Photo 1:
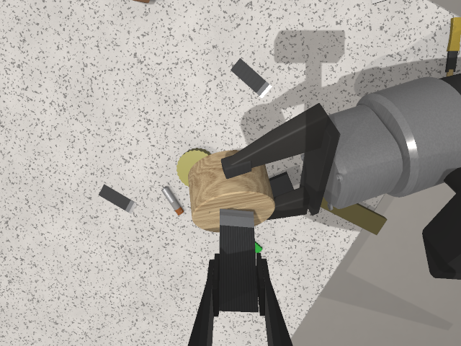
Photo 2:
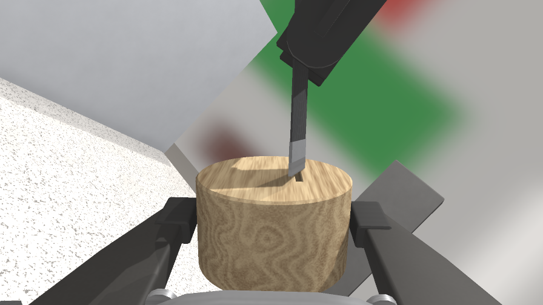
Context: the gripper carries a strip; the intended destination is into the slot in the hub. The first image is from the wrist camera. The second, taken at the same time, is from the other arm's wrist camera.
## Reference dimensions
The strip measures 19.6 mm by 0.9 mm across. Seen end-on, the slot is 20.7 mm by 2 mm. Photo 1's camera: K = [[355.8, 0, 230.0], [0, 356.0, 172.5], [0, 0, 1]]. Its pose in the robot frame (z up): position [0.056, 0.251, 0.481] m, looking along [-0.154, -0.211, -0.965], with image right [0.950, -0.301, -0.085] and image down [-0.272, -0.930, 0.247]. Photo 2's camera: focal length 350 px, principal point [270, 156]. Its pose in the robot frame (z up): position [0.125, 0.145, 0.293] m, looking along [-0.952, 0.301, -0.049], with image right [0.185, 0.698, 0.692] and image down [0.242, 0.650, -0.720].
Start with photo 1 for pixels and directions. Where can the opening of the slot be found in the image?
[227, 209]
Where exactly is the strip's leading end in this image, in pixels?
[236, 210]
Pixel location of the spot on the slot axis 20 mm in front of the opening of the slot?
[232, 242]
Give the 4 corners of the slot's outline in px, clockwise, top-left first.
[209, 211], [245, 205], [245, 207], [209, 213]
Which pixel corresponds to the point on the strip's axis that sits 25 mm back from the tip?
[237, 252]
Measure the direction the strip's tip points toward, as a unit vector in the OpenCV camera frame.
[-0.01, -0.83, 0.56]
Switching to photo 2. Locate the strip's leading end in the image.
[297, 171]
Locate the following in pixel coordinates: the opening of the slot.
[297, 171]
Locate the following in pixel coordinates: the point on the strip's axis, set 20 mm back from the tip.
[299, 108]
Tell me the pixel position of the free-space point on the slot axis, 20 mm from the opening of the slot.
[299, 111]
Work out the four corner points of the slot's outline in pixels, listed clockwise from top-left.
[292, 163], [298, 163], [302, 181], [295, 181]
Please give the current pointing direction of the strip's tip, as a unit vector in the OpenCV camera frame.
[-0.03, 0.99, 0.11]
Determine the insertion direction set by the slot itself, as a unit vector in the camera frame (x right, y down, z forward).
[-0.02, 0.97, 0.24]
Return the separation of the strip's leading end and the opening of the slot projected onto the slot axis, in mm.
1.5 mm
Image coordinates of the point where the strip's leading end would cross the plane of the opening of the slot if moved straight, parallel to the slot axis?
[297, 176]
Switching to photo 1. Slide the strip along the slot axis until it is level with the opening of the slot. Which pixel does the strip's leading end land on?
[236, 208]
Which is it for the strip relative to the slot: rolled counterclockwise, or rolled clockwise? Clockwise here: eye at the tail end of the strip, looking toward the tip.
Clockwise
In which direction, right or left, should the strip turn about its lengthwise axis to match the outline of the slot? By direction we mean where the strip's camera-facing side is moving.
Left
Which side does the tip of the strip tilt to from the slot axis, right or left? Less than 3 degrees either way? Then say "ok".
Right
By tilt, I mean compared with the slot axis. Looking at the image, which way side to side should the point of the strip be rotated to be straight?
Left
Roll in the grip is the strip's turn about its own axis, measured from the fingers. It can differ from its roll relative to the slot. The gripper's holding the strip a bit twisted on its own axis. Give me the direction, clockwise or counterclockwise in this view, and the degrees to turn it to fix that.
Counterclockwise, 13°
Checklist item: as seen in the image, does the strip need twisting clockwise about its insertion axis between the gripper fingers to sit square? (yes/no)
No
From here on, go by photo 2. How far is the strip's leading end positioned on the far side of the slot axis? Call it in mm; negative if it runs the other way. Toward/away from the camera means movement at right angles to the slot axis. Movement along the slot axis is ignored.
-5.1
